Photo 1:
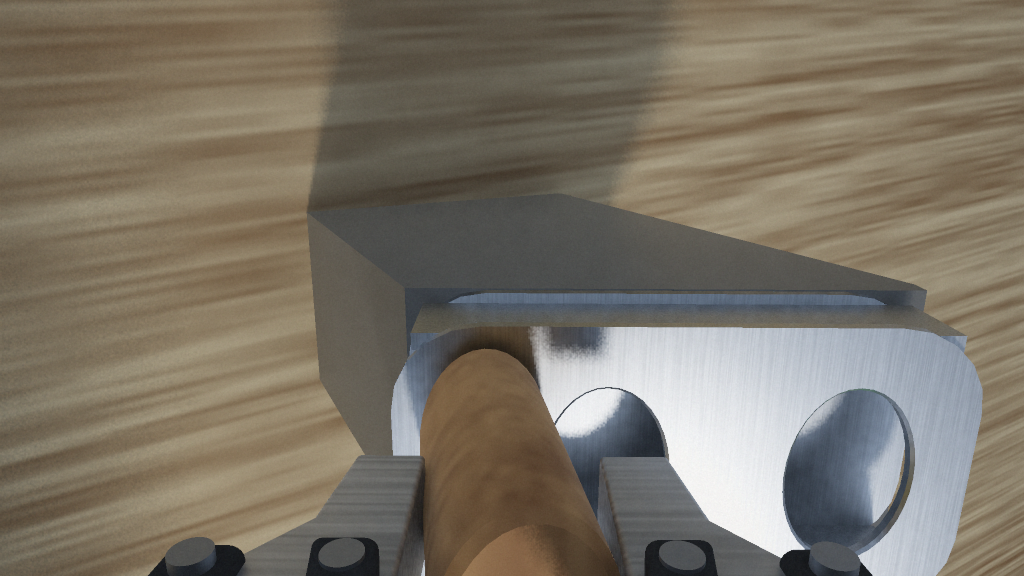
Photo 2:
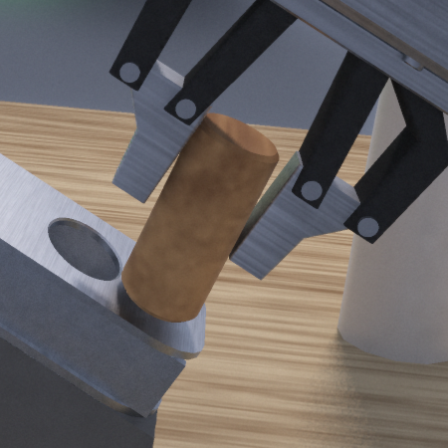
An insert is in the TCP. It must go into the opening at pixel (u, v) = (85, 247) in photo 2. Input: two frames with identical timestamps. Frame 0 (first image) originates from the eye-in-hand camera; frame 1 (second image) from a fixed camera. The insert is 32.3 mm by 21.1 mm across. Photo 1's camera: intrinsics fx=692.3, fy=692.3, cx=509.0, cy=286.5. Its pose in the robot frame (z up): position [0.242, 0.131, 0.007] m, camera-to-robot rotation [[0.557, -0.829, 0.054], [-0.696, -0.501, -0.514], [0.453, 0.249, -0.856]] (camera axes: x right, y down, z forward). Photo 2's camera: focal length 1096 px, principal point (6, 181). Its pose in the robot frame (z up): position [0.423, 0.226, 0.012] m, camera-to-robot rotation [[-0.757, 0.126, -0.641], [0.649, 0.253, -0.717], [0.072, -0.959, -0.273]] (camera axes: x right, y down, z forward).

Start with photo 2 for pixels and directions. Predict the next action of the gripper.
Swing the insert's back end 9° right, pivoting on its leading end. Move the insert 21.6 mm left and 6.5 mm away from the camera. Then slide it straight in.
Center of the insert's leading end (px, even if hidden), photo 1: (484, 437)
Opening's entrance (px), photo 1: (604, 476)
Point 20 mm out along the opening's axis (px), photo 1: (621, 550)
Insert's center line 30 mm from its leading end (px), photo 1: (510, 555)
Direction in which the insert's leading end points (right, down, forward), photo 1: [-0.14, -0.28, 0.95]
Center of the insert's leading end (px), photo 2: (158, 294)
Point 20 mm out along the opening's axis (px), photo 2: (128, 185)
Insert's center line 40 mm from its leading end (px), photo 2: (230, 152)
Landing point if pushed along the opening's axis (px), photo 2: (151, 305)
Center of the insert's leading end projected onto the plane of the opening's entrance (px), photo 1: (484, 428)
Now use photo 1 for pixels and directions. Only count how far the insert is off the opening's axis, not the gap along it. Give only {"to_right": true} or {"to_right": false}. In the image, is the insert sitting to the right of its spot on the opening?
{"to_right": false}
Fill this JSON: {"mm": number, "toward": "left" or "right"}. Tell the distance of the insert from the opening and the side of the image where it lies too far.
{"mm": 19.7, "toward": "left"}
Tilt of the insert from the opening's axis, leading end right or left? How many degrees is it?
Left, 9°
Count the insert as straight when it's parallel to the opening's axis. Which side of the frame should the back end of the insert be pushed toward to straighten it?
Left
